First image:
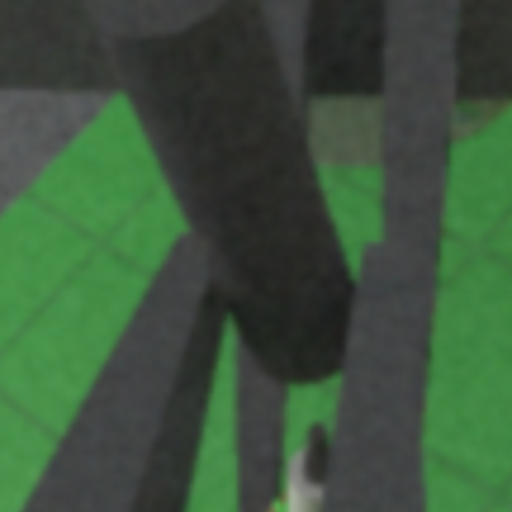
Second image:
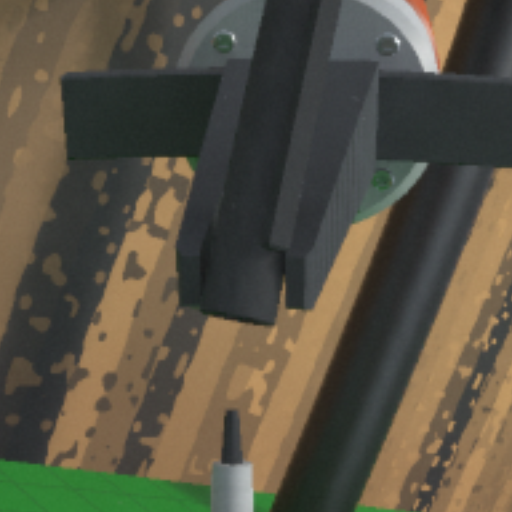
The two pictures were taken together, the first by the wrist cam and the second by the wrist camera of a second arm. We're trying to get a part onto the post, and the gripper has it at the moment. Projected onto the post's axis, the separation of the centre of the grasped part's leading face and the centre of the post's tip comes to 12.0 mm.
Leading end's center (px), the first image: [306, 331]
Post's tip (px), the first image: [317, 431]
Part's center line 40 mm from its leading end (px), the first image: [182, 25]
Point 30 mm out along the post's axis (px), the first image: [311, 217]
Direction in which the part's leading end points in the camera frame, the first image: [0.10, 0.52, 0.85]
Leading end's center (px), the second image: [236, 319]
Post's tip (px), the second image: [231, 410]
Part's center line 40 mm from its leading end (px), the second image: [296, 32]
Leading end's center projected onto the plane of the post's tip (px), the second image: [236, 411]
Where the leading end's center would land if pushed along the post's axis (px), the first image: [309, 409]
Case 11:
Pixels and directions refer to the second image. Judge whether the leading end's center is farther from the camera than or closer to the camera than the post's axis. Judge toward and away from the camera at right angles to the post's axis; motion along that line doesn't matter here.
Closer
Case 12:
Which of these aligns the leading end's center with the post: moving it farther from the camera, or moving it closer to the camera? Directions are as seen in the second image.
Farther
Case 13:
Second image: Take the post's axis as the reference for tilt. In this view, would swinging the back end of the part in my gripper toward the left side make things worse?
No
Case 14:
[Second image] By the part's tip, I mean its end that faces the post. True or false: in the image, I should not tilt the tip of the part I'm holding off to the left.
True
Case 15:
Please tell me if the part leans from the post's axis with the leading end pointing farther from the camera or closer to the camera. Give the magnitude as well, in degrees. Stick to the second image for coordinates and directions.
Closer, 5°
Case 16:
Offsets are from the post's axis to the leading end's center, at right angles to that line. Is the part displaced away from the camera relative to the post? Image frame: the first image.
Yes
